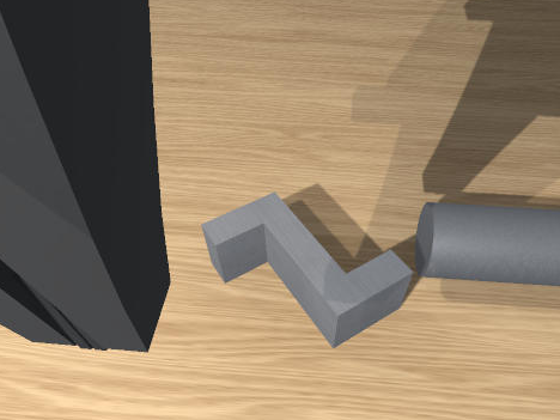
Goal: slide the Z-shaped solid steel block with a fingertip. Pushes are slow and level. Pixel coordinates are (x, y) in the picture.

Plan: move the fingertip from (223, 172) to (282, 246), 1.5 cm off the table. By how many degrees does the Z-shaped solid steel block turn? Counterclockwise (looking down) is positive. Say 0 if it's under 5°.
0

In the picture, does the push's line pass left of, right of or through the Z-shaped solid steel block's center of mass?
Through it

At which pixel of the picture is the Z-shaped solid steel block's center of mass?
(302, 267)

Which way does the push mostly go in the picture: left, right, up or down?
down
